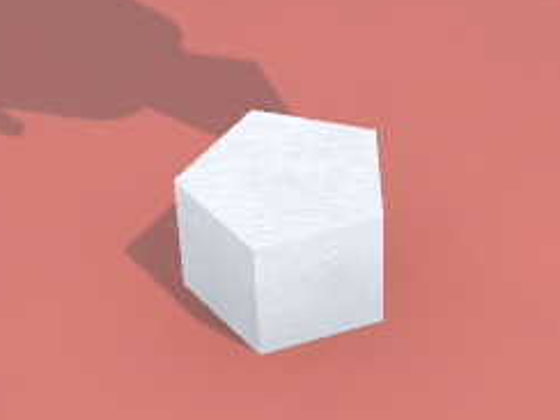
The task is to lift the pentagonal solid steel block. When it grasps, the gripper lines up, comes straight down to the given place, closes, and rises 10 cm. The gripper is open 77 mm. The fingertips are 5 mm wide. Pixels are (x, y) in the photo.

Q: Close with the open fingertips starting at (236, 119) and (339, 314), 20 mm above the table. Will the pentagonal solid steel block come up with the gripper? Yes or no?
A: Yes
